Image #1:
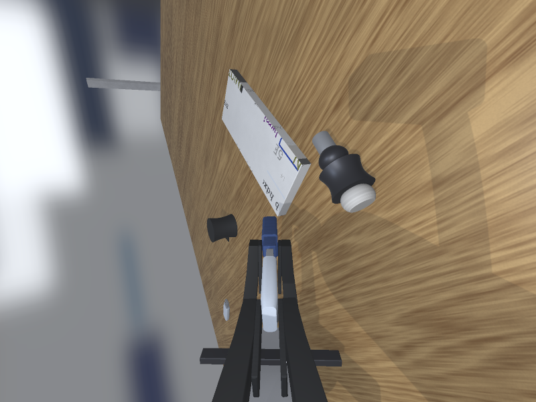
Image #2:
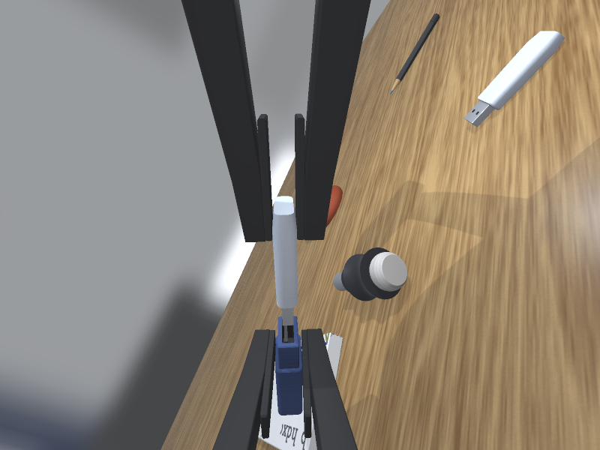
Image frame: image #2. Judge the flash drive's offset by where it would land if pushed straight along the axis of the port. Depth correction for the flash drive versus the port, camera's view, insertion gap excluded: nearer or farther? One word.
nearer
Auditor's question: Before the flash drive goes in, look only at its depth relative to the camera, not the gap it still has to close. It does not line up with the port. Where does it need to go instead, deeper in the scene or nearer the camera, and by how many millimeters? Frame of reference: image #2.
Nearer the camera, 3.5 mm
